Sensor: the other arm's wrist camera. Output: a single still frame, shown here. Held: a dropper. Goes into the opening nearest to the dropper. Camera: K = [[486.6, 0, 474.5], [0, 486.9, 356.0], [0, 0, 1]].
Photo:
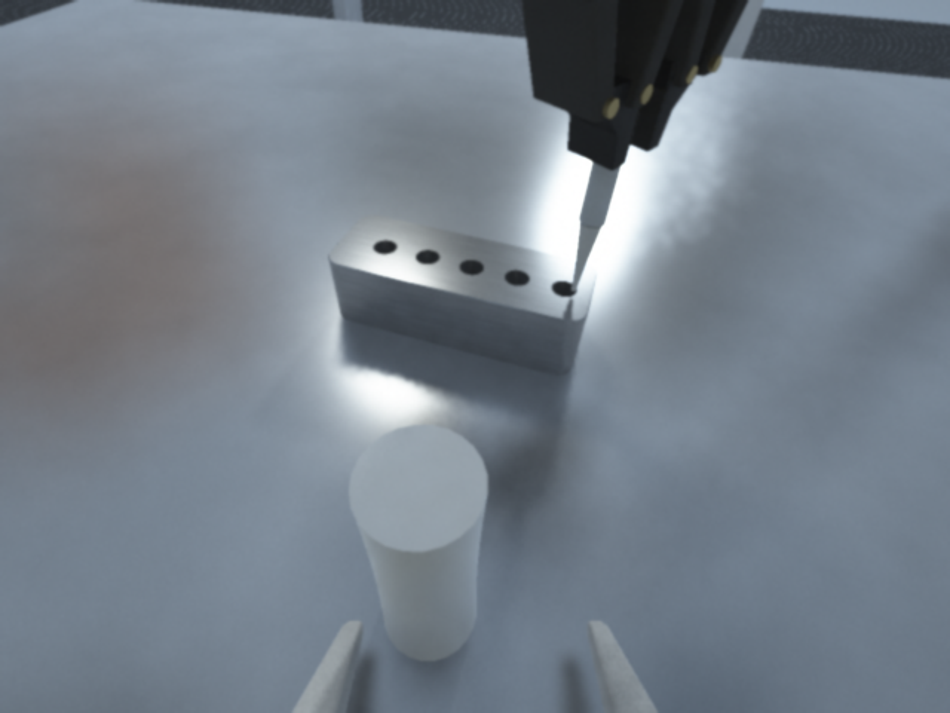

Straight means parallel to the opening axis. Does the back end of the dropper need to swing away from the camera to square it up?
No

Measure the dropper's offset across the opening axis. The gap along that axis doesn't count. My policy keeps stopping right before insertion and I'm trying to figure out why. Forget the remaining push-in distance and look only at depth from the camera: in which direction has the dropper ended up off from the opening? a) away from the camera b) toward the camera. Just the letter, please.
b

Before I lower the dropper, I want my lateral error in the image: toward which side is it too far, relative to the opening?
The right.

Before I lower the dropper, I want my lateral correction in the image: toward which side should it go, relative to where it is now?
The left.
